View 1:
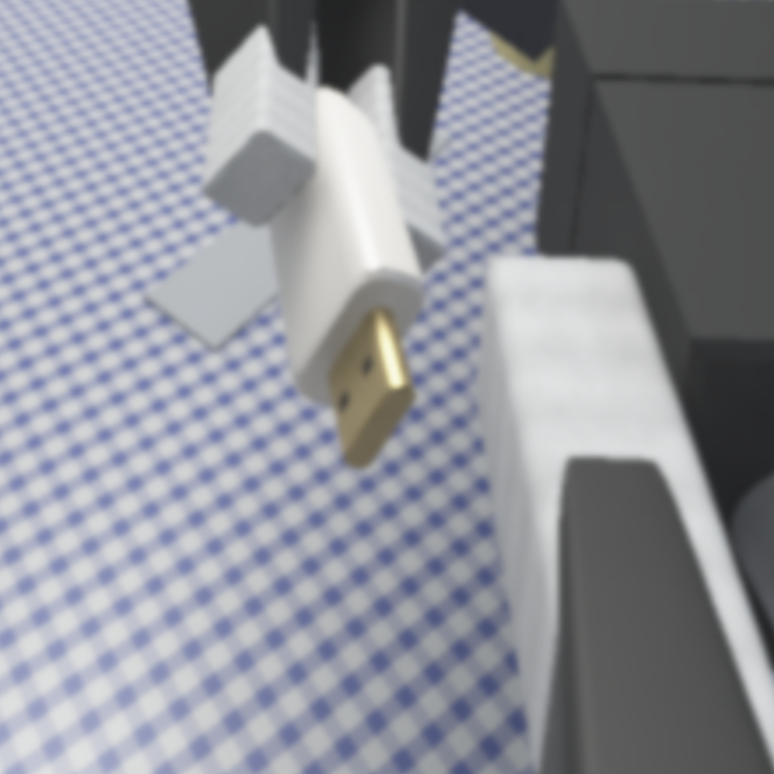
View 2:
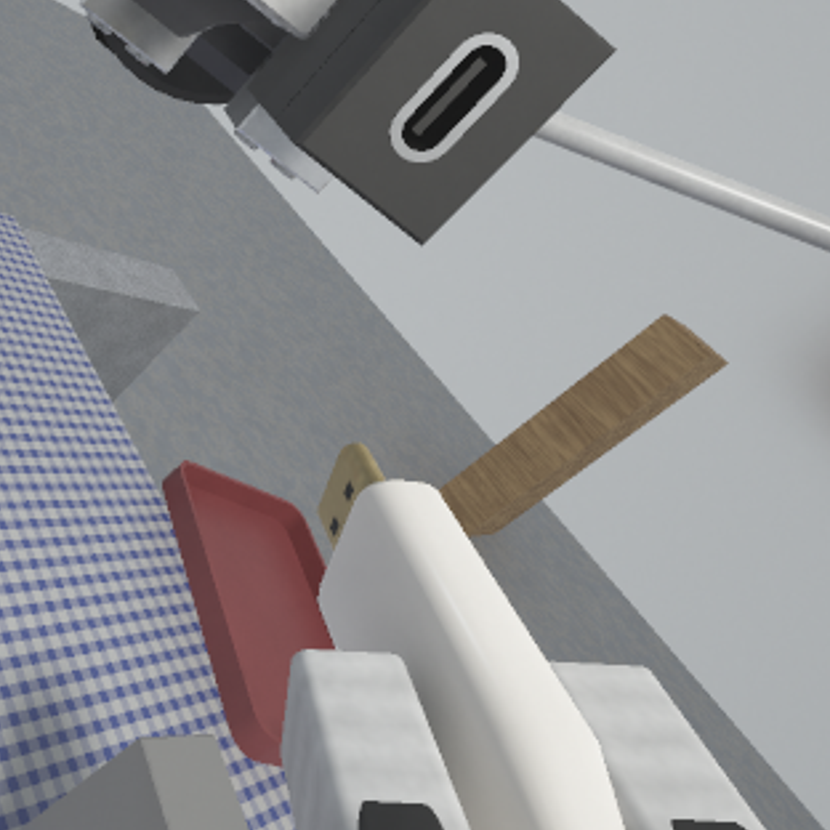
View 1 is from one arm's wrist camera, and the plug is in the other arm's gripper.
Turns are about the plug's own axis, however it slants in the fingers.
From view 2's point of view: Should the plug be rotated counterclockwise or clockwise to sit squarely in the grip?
counterclockwise
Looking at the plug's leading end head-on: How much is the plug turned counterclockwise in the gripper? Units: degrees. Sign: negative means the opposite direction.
10
